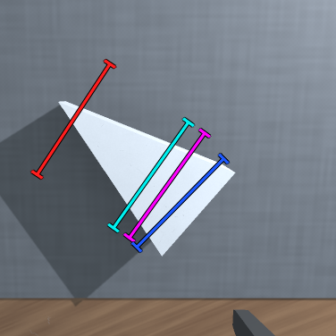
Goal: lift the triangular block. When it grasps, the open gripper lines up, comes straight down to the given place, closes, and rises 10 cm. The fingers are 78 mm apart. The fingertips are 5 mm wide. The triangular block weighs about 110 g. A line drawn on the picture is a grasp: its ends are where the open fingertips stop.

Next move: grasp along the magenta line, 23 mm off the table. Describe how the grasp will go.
It's held firmly, and lifts cleanly.
